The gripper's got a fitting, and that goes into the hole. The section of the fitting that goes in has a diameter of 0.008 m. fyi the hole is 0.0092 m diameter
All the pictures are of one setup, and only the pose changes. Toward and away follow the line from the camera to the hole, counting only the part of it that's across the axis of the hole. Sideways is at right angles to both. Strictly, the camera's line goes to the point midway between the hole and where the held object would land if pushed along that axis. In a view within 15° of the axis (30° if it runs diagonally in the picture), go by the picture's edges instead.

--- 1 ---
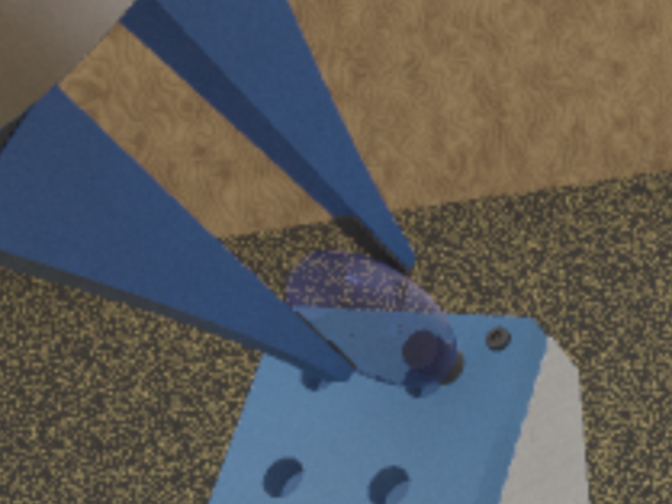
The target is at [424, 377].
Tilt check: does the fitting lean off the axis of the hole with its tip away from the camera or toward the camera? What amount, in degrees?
5 deg away
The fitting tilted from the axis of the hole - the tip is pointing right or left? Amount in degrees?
10 deg right

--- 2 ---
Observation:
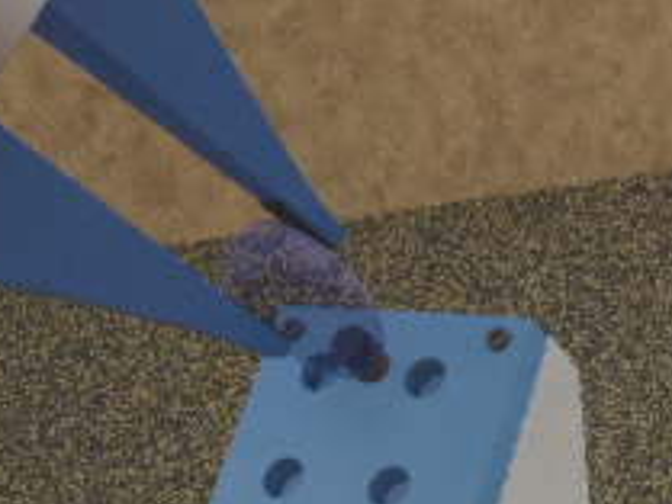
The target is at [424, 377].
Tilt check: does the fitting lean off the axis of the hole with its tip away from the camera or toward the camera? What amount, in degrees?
0 deg
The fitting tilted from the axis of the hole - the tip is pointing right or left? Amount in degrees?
0 deg
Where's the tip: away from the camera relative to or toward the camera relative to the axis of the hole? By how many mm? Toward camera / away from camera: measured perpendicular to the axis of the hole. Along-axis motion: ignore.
11.0 mm away

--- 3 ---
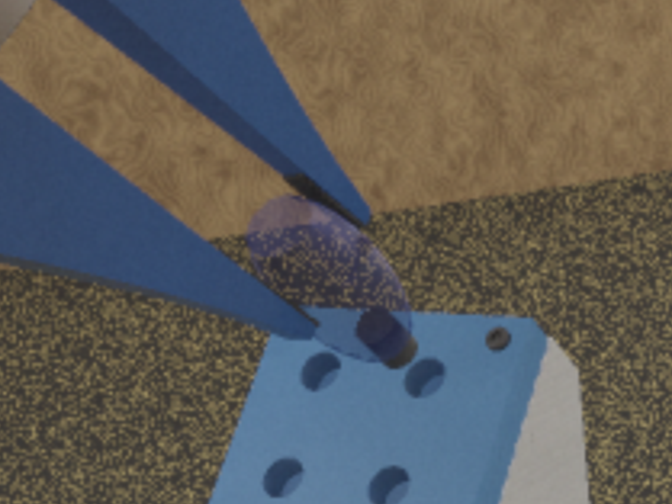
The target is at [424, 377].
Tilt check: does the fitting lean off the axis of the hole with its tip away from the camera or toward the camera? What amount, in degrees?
0 deg
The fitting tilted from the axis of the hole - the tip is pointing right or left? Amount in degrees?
0 deg
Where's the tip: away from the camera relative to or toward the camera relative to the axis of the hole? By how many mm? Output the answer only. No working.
0.0 mm

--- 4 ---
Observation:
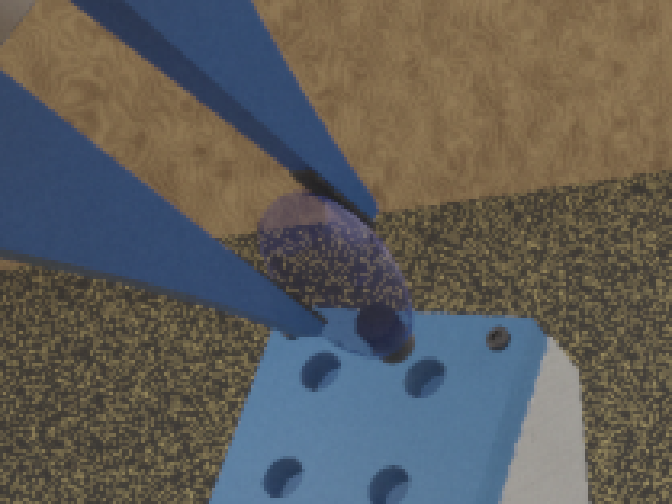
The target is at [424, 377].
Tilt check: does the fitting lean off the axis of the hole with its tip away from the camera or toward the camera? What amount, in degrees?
5 deg away
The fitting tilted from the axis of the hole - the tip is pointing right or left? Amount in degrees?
2 deg left
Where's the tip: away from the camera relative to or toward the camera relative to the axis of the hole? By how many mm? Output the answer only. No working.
0.5 mm toward

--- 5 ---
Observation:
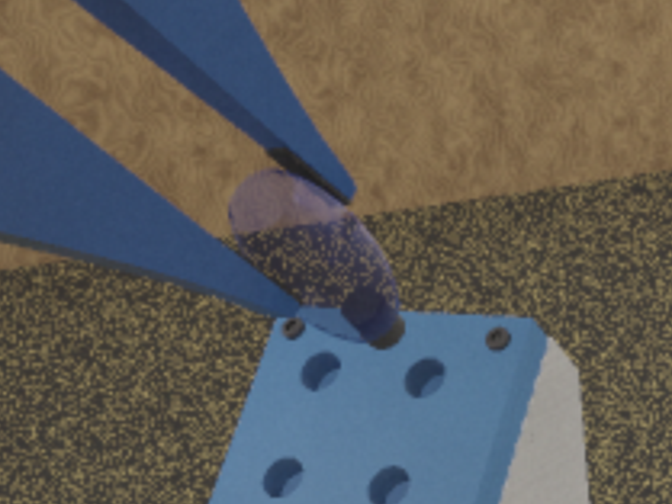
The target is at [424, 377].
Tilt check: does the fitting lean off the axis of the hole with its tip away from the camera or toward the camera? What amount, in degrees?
0 deg
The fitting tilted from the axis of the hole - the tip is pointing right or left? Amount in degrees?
0 deg
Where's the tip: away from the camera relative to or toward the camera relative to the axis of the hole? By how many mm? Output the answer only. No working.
1.6 mm toward
